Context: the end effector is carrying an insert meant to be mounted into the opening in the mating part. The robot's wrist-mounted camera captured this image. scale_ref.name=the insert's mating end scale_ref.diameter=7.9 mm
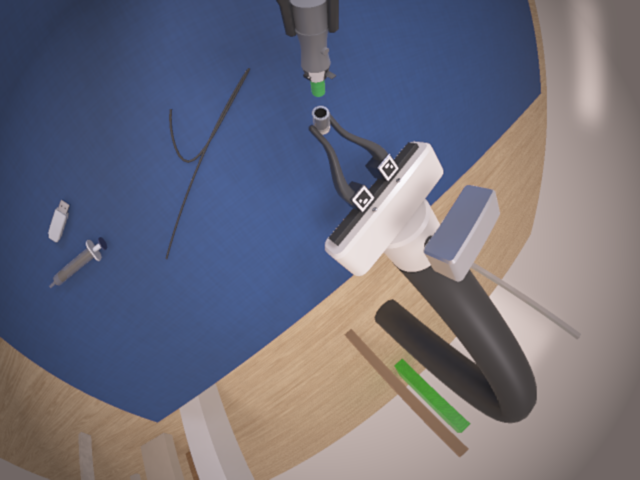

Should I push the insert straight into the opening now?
Yes. It's lined up and straight, so slide it straight in.
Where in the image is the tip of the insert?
(318, 92)
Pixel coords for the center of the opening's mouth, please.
(320, 112)
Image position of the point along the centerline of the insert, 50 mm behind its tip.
(311, 29)
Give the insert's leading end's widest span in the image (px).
13 px
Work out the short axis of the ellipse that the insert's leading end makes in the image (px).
10 px
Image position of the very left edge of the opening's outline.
(314, 113)
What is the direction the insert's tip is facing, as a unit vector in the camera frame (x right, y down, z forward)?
[0.05, 0.03, 1.00]
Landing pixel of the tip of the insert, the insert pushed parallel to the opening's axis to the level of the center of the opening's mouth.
(320, 112)
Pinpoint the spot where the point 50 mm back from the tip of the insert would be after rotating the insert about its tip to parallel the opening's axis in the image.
(311, 29)
